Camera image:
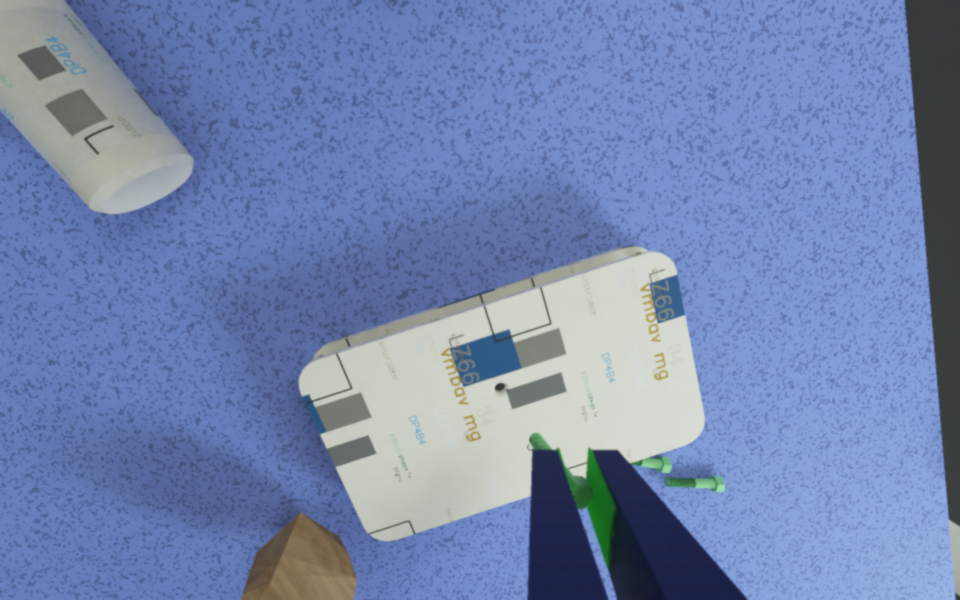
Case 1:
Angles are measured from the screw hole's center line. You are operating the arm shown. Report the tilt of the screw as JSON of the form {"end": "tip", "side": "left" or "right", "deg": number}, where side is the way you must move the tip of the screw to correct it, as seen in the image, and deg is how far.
{"end": "tip", "side": "right", "deg": 11}

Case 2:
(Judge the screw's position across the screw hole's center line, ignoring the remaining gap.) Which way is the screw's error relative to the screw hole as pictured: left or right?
Right

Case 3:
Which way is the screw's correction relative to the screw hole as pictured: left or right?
Left

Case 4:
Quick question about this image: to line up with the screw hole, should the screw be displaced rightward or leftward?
It should be displaced leftward.
